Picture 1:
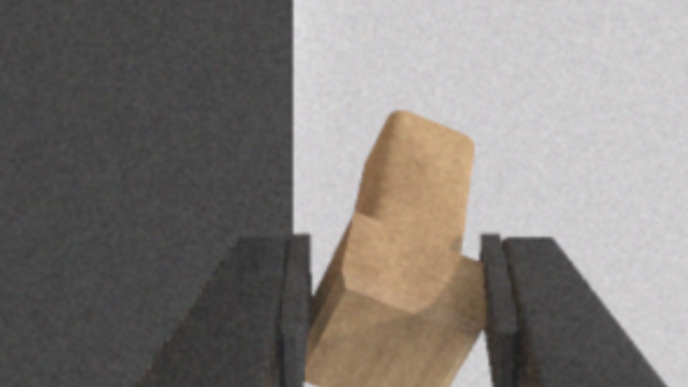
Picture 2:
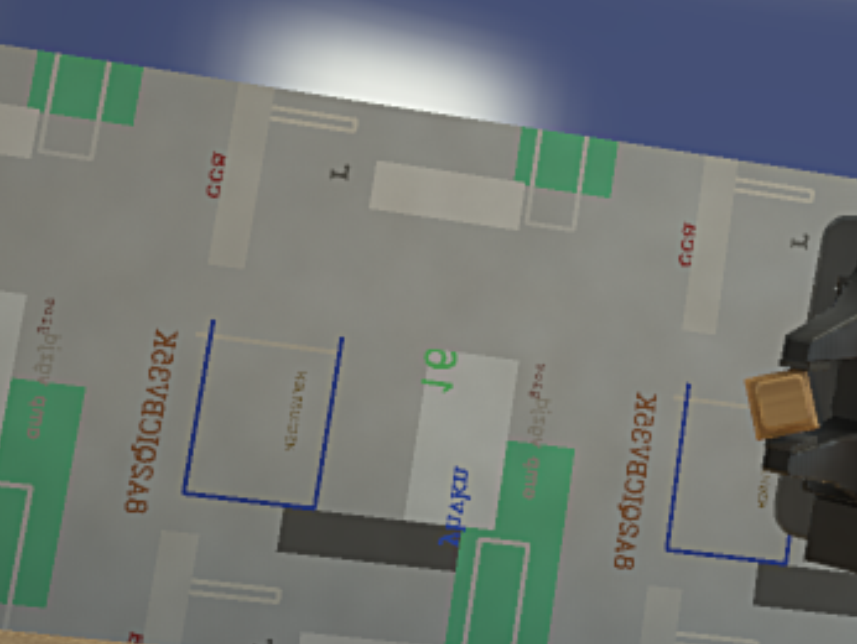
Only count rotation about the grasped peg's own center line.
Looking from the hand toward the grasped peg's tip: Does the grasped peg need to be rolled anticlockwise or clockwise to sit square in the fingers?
anticlockwise
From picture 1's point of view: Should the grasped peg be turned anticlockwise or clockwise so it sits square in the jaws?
anticlockwise
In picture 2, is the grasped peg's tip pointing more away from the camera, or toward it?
toward
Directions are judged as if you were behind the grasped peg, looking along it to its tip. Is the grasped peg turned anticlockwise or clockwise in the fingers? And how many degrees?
22 degrees clockwise
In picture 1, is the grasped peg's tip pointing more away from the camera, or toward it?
away
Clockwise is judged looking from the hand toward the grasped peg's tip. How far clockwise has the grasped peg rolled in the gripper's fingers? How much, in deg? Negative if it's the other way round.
22
